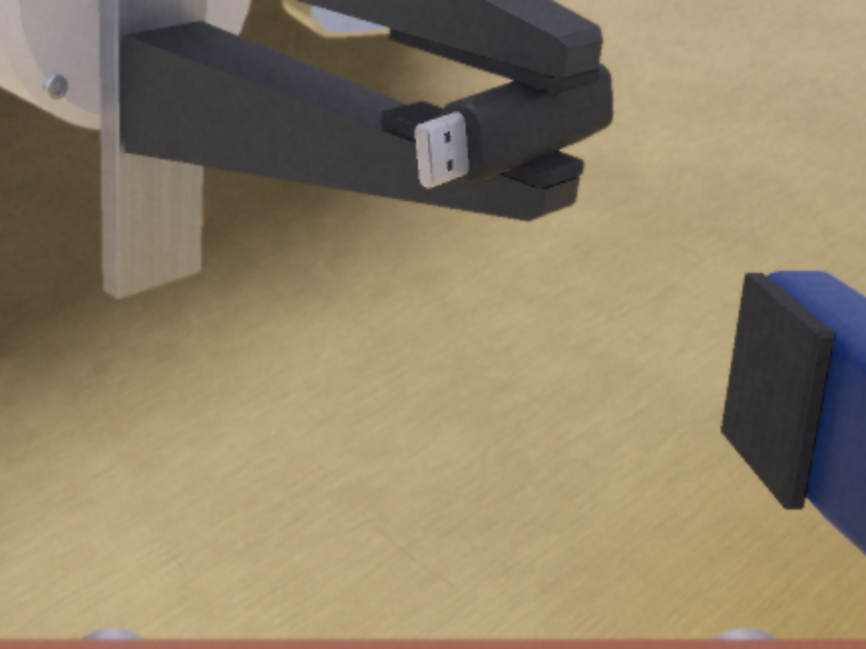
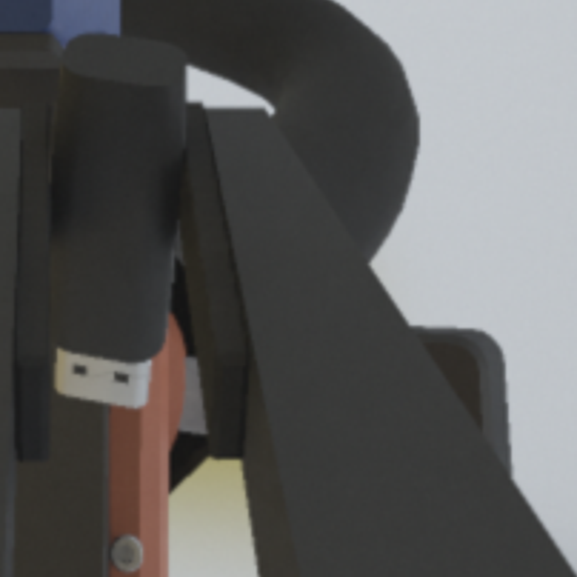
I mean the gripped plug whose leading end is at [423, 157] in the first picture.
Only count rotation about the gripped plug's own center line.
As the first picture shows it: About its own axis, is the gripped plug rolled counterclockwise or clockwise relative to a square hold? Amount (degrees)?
counterclockwise, 12°

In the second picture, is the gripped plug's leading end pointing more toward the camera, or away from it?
away
